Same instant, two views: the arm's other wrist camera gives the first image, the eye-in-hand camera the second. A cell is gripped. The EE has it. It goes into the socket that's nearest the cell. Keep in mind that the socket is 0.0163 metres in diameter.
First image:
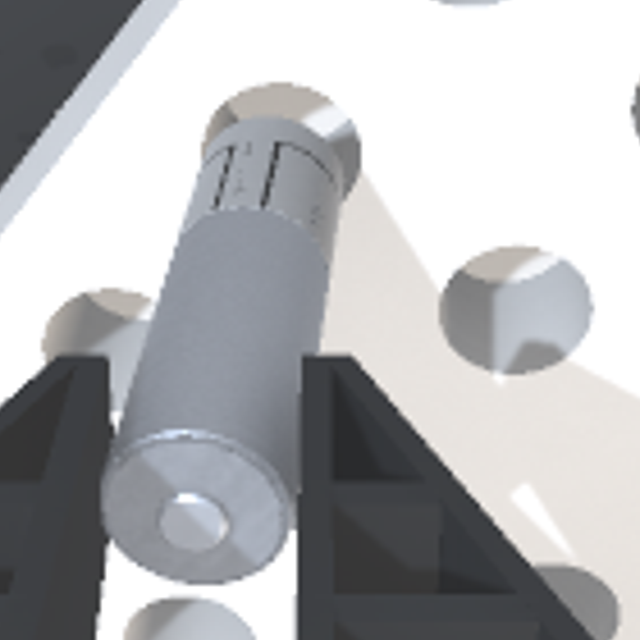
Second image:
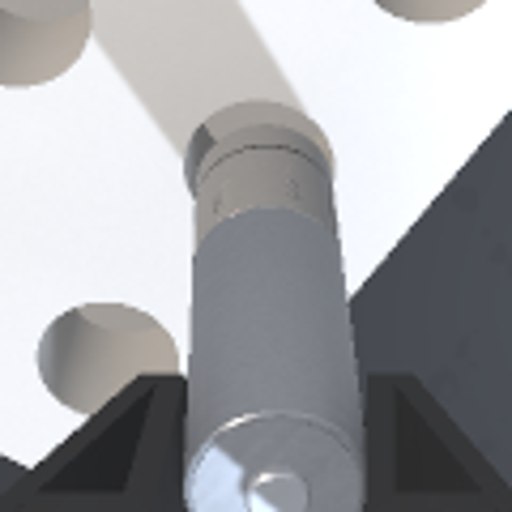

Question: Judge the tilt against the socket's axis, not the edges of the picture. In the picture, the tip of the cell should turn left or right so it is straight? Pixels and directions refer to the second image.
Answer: right
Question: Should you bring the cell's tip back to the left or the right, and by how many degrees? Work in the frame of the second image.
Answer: The right, 3°
